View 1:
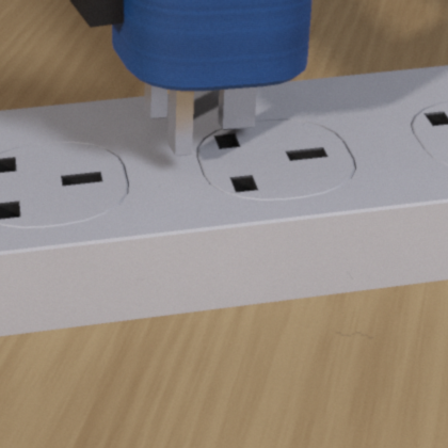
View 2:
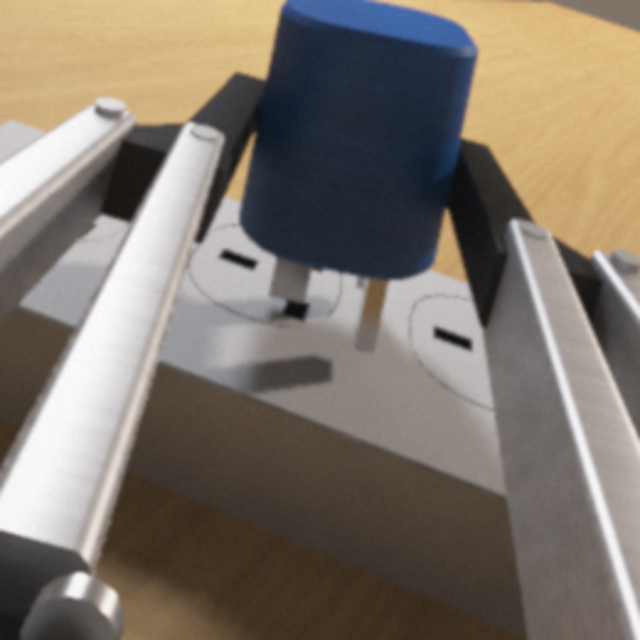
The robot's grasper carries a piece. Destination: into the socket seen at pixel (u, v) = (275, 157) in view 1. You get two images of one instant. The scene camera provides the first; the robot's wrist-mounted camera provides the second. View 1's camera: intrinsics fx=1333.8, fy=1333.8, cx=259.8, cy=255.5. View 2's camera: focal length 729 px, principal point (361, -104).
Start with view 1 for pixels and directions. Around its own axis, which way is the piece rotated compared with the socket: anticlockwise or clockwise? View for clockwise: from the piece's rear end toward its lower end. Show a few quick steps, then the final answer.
Across its lower end, its midline runs from (159, 132) to (252, 125)
Matched to the socket, that would run from (158, 130) to (253, 127)
So it's rolled about 7° anticlockwise
Final answer: Anticlockwise
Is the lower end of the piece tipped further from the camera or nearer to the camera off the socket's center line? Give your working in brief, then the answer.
If it were straight, the piece would be seen about 64° from end-on
It's seen about 67° from end-on
Its rear end leans 67 - 64 = 3° further from the camera, so its lower end points nearer to the camera
Final answer: Nearer
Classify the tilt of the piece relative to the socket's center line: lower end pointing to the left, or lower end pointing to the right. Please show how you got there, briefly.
Lower end at (206, 129)
20 mm back along its center line: (208, 49)
If it were straight, that would be at (202, 50)
The difference has a component of 6.5 px to the right
At about 4.34 px/mm, that's 6.5 / 4.34 = 1.5 mm
Its rear end leans asin(1.5 / 20) = 4° that way, so its lower end points to the left
Final answer: Left
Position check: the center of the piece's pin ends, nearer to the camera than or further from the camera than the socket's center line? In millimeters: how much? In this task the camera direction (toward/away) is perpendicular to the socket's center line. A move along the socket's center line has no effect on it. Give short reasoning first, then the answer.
View 1: lower end at (206, 129), socket at (275, 157)
View 2: lower end at (320, 303), socket at (268, 270)
Let g be the gap along the axis, d the offset away from view 1's camera, and s the offset to the right in view 1
s ≈ -16.1 mm
In view 1 it looks 7.0 mm out along the axis: 0.89 g + 0.46 d + 0.01 s = 7.0
In view 2 it looks -3.0 mm out along the axis: 0.88 g - 0.45 d + 0.13 s = -3.0
Solving: g = 3.5 mm, d = 8.8 mm
Final answer: Further, 8.8 mm
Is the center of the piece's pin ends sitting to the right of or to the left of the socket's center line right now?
Left
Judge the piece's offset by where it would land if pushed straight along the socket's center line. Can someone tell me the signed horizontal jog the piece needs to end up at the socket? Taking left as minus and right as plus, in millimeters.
+16.1 mm
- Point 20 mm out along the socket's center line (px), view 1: (273, 78)
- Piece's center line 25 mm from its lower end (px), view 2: (343, 191)
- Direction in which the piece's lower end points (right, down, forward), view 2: [-0.20, 0.98, 0.02]
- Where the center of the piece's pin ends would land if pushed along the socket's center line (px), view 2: (316, 318)
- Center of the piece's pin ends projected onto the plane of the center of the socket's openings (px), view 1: (206, 142)
